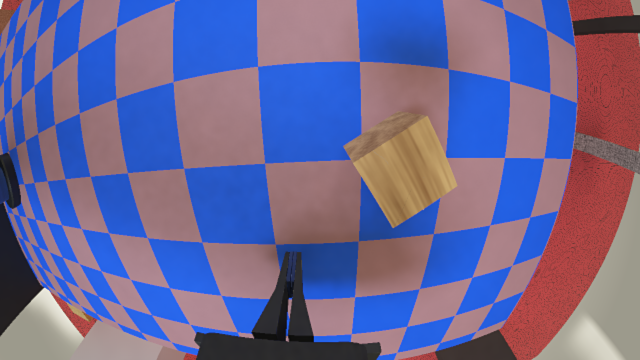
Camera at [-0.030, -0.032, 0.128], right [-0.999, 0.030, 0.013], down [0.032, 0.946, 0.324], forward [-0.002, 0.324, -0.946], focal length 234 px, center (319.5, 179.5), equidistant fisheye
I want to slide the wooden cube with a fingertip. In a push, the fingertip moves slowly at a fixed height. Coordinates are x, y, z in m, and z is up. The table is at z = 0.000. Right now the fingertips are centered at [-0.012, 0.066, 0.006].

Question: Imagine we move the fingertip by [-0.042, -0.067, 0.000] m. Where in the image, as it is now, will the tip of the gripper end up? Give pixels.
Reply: [363, 158]

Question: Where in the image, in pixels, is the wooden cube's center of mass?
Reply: [397, 163]

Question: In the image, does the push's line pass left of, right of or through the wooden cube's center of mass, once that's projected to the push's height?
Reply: Left of it

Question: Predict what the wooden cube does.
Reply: It slides, and turns clockwise by about 25° (seen from above).
